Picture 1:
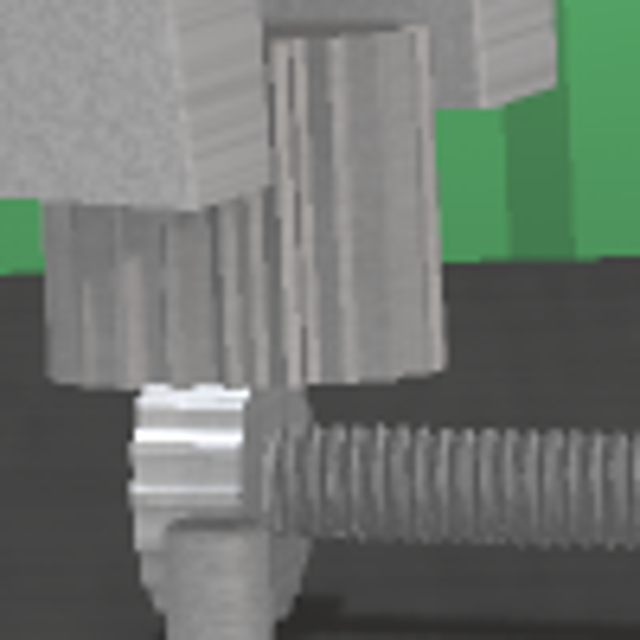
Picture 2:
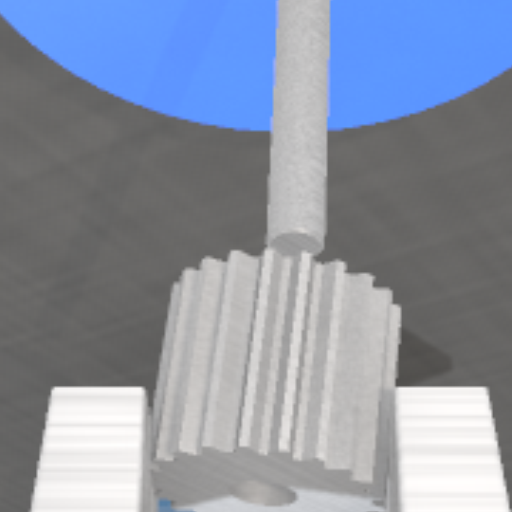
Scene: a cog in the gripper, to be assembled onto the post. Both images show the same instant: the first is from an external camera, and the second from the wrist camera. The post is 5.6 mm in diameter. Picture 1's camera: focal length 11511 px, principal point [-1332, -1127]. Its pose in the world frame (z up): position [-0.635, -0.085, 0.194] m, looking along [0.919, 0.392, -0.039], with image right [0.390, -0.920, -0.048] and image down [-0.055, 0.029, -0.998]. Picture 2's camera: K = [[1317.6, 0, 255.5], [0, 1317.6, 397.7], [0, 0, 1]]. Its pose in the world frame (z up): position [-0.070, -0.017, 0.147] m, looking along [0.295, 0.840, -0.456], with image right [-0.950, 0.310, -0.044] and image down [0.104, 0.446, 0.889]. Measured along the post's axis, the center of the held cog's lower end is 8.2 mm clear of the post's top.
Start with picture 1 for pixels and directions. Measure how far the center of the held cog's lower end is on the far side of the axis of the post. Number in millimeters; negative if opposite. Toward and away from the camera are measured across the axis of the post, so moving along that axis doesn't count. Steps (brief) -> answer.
Picture 1: leading end at [247, 372], post at [214, 523]
Picture 2: leading end at [286, 308], post at [295, 246]
Let g be the gap along the axis, d the offset away from picture 1's camera, and s the offset to the right in picture 1
s ≈ 2.1 mm
In picture 1 it looks 8.0 mm out along the axis: 0.98 g + 0.19 d = 8.0
In picture 2 it looks -0.7 mm across the axis (right is positive): -0.83 d - 0.55 s = -0.7
Solving: g = 8.3 mm, d = -0.5 mm
Answer: -0.5
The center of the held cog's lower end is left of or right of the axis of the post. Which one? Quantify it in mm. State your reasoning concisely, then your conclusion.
Leading end at [247, 372], post at [214, 523]
Gap along the axis ≈ 8.2 mm
Pushed straight on, it lands at [253, 524]
Its miss has a component of 39.3 px right
Scale that way ≈ 18.75 px/mm
Offset = 39.3 / 18.75 = 2.1 mm
Answer: right, 2.1 mm
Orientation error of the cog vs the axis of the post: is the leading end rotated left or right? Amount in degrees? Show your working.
Leading end at [247, 372]
10 mm back along its center line: [238, 185]
If it were straight, that would be at [239, 187]
The difference has a component of 0.8 px left
At about 18.78 px/mm, that's 0.8 / 18.78 = 0.0 mm
Its back end leans asin(0.0 / 10) = 0° that way
Answer: 0 degrees
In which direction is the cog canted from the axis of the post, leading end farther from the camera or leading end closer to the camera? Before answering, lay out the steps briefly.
If it were straight, the cog would be seen about 80° from end-on
It's seen about 85° from end-on
Its back end leans 85 - 80 = 5° farther from the camera, so its leading end points closer to the camera
Answer: closer
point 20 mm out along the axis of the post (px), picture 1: [198, 153]
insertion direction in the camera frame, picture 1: [0.05, 1.00, 0.04]
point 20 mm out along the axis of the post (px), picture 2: [288, 434]
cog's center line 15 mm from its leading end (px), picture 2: [267, 459]
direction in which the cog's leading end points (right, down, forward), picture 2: [0.12, -0.91, 0.40]
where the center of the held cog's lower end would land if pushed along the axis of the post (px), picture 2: [288, 234]
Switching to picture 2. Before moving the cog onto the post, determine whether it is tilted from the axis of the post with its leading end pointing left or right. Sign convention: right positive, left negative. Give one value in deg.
4
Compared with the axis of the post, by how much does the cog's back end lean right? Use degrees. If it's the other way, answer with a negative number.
-4
